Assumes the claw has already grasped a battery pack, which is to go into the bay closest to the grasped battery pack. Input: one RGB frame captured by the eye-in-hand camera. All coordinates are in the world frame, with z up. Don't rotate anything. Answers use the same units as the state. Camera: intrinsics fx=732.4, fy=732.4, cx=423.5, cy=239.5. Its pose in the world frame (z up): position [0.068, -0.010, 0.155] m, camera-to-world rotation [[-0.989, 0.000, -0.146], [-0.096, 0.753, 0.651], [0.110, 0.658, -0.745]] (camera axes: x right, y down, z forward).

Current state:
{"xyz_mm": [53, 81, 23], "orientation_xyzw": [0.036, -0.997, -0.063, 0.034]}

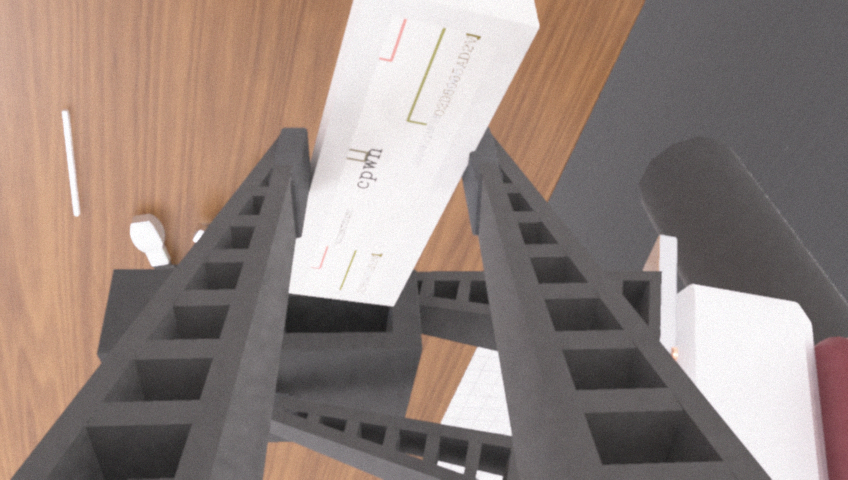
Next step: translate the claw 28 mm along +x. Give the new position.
[81, 81, 23]
